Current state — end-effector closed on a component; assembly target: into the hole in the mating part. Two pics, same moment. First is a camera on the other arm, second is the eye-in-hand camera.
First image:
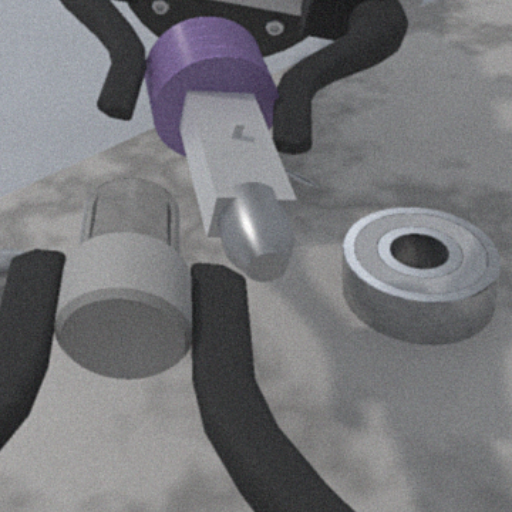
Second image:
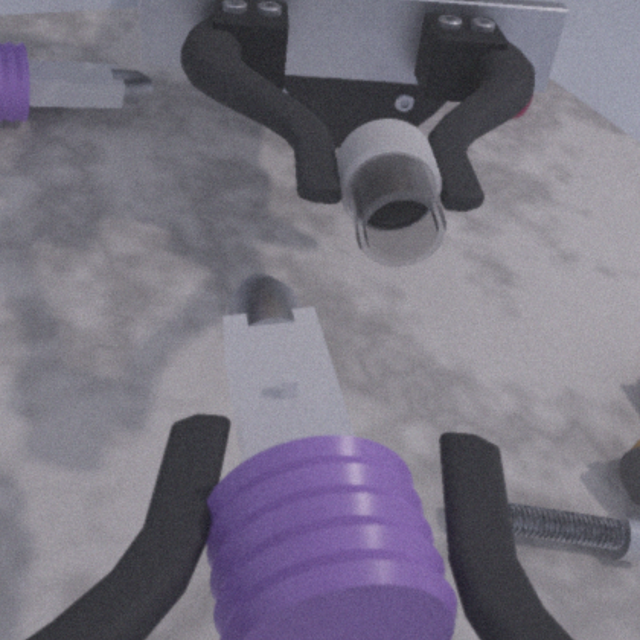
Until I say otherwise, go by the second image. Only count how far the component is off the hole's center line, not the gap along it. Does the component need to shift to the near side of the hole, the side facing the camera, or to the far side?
near
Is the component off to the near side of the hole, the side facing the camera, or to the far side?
far
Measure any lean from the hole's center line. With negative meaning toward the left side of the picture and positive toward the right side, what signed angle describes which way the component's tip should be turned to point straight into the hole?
+8°
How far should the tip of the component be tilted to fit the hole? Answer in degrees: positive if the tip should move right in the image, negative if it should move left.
+8°
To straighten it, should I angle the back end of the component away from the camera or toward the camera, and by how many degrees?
Toward the camera, 2 degrees
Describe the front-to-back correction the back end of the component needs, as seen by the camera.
Leaning toward the camera
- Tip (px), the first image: (267, 267)
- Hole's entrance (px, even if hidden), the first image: (131, 213)
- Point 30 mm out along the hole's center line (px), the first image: (139, 102)
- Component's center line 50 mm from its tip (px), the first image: (211, 95)
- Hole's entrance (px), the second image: (401, 231)
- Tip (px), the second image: (258, 289)
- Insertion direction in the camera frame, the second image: [-0.03, -0.58, 0.81]
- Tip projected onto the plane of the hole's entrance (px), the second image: (258, 281)
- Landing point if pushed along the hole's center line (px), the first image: (268, 277)
